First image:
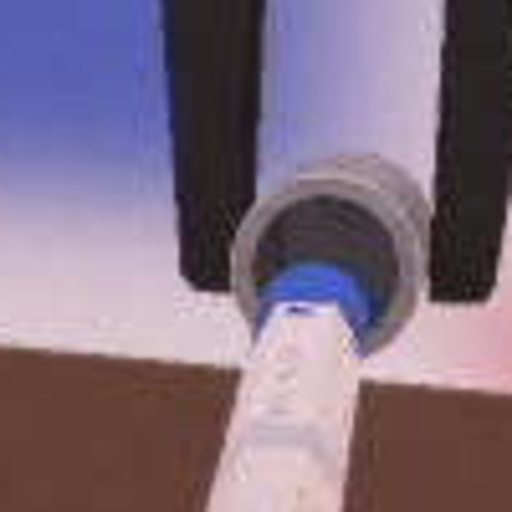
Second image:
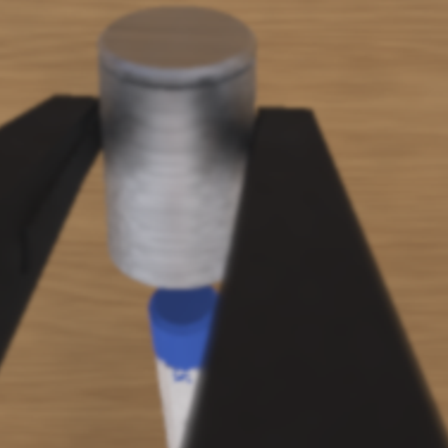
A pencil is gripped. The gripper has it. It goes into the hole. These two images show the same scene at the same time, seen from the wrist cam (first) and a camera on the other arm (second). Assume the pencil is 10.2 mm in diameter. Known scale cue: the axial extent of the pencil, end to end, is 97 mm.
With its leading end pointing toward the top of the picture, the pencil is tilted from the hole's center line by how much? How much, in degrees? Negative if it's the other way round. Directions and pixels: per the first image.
12
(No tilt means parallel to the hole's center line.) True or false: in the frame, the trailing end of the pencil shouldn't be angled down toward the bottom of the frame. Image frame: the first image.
True
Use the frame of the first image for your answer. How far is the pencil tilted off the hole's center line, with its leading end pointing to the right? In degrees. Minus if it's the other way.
-1
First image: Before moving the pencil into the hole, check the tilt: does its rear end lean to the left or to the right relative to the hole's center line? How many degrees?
Right, 1°
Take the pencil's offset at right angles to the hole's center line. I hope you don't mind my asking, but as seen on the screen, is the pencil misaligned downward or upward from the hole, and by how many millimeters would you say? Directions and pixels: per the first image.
Downward, 2.4 mm
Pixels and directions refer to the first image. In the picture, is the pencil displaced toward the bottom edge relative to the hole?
Yes
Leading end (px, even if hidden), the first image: (313, 312)
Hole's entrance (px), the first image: (325, 270)
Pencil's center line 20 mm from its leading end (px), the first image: (297, 392)
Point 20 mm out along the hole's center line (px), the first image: (305, 298)
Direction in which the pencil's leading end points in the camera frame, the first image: [0.09, -0.48, 0.87]
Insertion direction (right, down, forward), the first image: [0.12, -0.29, 0.95]
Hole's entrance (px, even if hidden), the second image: (180, 244)
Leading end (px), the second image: (183, 301)
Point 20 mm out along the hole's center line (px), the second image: (181, 358)
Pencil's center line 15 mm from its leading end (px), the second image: (190, 365)
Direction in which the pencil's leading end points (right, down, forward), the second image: [-0.05, -0.77, -0.63]
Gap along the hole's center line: 11.7 mm
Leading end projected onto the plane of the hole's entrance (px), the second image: (182, 233)
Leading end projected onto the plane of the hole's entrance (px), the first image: (325, 295)
